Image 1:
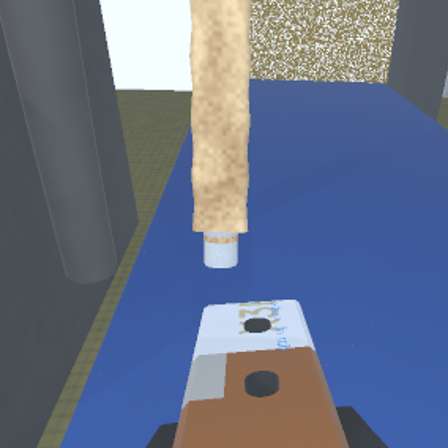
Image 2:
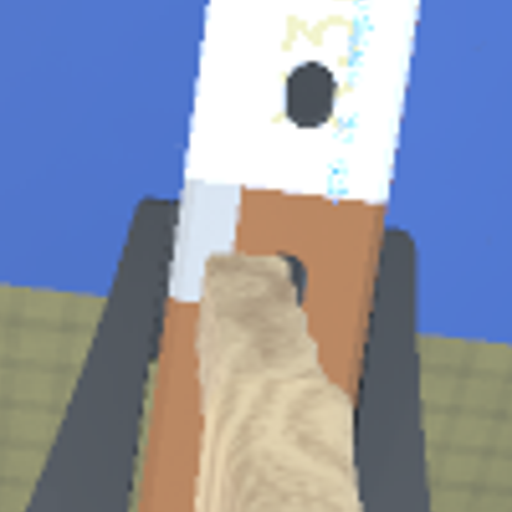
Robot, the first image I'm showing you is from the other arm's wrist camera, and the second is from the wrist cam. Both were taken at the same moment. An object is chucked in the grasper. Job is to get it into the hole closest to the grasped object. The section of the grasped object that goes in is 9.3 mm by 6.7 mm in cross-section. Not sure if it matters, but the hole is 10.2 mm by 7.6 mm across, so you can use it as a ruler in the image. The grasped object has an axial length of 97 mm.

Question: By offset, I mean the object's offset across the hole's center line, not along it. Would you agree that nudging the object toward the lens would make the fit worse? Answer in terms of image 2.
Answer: Yes
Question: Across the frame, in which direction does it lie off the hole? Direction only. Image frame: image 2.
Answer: left
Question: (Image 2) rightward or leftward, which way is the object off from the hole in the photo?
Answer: leftward
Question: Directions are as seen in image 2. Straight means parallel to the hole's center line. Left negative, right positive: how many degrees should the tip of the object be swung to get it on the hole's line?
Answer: 4°
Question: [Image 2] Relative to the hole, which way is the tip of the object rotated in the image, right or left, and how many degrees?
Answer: Left, 4 degrees
